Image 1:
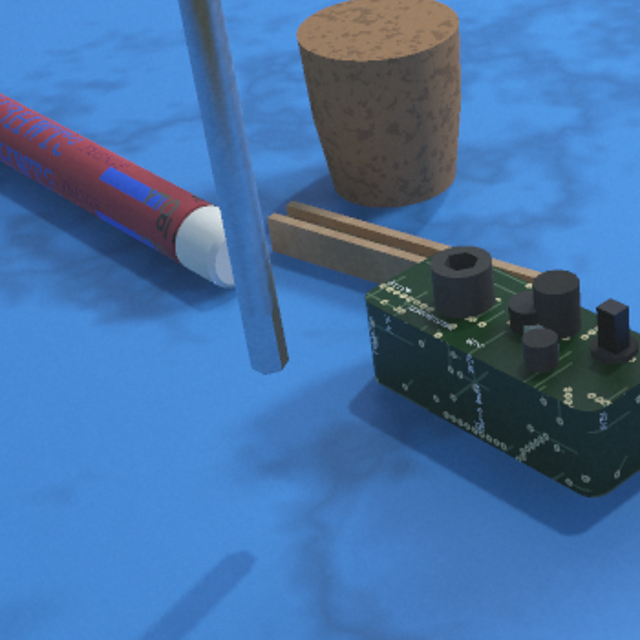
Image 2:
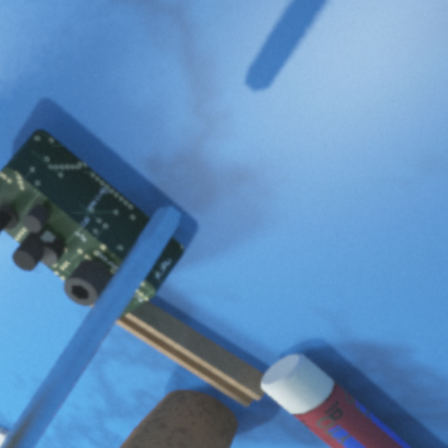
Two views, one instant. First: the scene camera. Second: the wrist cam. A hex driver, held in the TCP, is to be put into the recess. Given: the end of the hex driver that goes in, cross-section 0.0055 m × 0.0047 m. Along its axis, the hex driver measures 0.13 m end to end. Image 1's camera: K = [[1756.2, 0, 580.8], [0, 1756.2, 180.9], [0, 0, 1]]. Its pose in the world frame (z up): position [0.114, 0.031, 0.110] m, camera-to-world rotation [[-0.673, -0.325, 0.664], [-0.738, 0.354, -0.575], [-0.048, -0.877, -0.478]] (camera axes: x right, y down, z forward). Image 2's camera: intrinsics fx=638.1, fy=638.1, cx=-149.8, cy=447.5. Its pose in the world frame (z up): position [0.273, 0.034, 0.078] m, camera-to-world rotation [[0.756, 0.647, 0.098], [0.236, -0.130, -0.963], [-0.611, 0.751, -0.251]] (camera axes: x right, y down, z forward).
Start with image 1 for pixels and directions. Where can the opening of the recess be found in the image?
[461, 261]

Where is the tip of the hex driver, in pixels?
[270, 366]

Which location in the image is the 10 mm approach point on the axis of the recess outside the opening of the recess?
[455, 207]

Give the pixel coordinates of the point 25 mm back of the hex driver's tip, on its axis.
[241, 214]

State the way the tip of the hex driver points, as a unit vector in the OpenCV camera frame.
[0.08, 0.89, 0.45]

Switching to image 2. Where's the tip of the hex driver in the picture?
[169, 215]

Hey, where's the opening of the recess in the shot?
[80, 292]

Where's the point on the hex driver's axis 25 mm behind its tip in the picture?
[113, 300]

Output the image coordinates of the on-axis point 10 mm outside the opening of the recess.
[60, 318]

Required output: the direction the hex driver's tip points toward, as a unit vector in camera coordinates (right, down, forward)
[0.58, -0.78, 0.25]

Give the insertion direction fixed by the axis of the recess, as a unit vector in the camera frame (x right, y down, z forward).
[0.61, -0.75, 0.25]

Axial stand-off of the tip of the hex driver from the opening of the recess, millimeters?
1.4 mm

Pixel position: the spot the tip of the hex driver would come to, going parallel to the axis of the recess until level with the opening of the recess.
[172, 210]

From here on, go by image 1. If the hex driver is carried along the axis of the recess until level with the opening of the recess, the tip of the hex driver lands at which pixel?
[272, 374]

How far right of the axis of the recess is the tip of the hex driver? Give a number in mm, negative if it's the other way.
-30.4

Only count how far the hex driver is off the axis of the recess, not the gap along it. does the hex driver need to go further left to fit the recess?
no

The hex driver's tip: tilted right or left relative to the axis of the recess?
right

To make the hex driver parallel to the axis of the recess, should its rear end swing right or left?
right

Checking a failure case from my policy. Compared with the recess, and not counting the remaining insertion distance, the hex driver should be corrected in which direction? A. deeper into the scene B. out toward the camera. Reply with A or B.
A

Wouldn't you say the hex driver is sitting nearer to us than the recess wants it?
Yes

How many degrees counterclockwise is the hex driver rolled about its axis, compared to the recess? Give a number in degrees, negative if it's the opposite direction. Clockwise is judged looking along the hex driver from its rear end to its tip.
0.0

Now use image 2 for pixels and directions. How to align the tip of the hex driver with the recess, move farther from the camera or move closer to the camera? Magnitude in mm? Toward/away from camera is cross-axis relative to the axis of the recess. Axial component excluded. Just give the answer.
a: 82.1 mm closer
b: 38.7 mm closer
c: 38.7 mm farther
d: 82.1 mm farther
c

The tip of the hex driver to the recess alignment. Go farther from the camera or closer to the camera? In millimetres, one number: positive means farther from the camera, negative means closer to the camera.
38.7
